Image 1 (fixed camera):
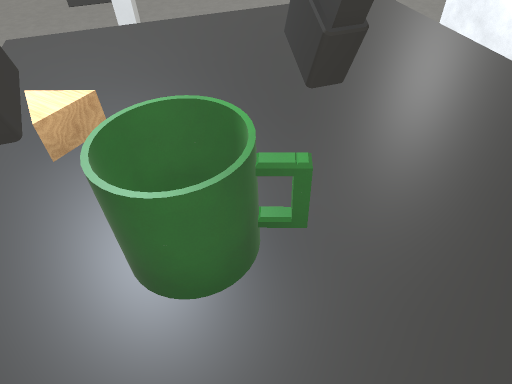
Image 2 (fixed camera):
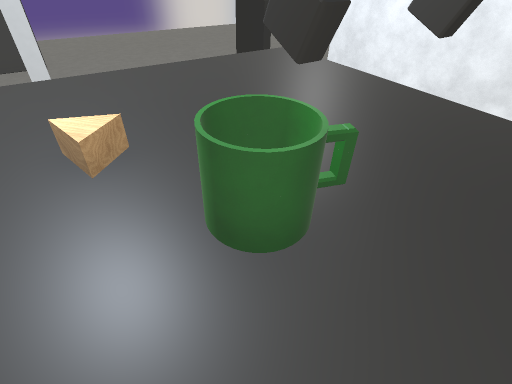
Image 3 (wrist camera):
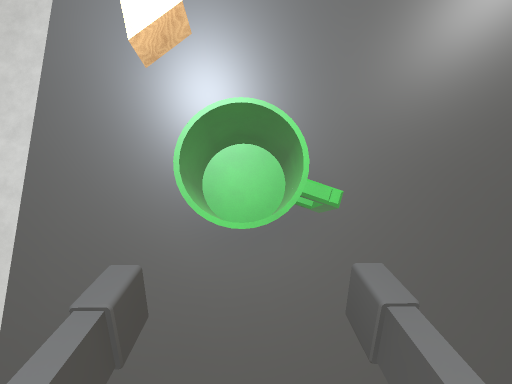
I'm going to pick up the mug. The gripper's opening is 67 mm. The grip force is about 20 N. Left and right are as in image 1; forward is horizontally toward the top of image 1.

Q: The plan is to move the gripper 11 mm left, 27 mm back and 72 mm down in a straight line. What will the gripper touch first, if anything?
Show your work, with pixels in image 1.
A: Path of the gripper's tip: (167, 79) to (164, 321)
Height above the table: 136 mm to 64 mm
Nothing is in the way.
Answer: Nothing
